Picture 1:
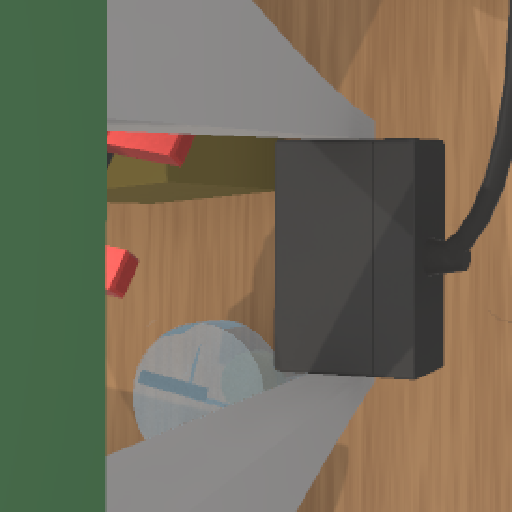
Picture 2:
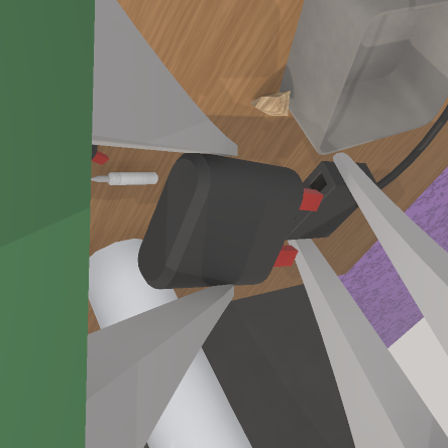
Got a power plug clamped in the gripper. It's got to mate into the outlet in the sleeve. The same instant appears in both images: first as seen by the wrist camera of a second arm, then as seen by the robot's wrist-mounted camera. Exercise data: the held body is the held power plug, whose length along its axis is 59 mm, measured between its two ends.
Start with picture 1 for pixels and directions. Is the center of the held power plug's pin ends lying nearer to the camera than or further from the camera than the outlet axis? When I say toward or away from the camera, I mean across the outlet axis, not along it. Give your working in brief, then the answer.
Picture 1: tip at [157, 207], outlet at [292, 252]
Picture 2: tip at [304, 228], outlet at [302, 201]
Let g be the gap along the axis, d the offset away from picture 1's camera, and s the offset downward in picture 1
s ≈ -6.5 mm
In picture 1 it looks 20.3 mm out along the axis: 0.87 g - 0.49 d - 0.01 s = 20.3
In picture 2 it looks -0.7 mm out along the axis: 0.75 g + 0.42 d + 0.51 s = -0.7
Solving: g = 13.3 mm, d = -17.6 mm
So: Nearer
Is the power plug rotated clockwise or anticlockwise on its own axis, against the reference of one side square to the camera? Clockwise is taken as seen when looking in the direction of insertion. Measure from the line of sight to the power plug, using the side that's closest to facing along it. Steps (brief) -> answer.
Across its tip, its midline runs from [118, 294] to [193, 126]
Square to the camera, that would run from [134, 300] to [179, 117]
So it's rolled about 17° anticlockwise
So: Anticlockwise
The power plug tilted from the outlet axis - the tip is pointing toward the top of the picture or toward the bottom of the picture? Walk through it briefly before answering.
Tip at [157, 207]
10 mm back along its center line: [101, 196]
If it were straight, that would be at [101, 206]
The difference has a component of 10.8 px toward the top of the picture
At about 6.52 px/mm, that's 10.8 / 6.52 = 1.7 mm
Its back end leans asin(1.7 / 10) = 10° that way, so its tip points toward the bottom of the picture
So: Down
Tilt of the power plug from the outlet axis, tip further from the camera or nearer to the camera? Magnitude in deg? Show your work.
Tip at [157, 207]
10 mm back along its center line: [101, 196]
If it were straight, that would be at [101, 206]
The difference has a component of 1.4 px nearer to the camera
At about 4.34 px/mm, that's 1.4 / 4.34 = 0.3 mm
Its back end leans asin(0.3 / 10) = 2° that way, so its tip points further from the camera
So: 2° further
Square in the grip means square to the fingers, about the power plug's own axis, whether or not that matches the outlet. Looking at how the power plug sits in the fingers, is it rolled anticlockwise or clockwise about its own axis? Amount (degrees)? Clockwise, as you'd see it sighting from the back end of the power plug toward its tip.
25° clockwise
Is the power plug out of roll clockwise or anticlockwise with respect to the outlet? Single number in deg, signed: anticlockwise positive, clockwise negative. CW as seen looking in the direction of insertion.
27
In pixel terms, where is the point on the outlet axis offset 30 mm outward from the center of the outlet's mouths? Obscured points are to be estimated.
[135, 248]
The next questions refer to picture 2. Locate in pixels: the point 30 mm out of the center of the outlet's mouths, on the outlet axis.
[237, 202]
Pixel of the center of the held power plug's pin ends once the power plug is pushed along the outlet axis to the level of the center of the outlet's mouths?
[331, 227]
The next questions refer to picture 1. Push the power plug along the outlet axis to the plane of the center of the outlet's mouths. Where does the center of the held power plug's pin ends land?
[234, 209]
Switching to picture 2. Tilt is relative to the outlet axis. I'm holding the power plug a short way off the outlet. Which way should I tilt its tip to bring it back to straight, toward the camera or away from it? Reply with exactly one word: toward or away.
toward
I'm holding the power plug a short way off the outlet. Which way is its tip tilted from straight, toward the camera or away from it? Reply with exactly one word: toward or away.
away
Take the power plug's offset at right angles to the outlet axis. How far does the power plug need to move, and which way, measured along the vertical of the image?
9.8 mm toward the top
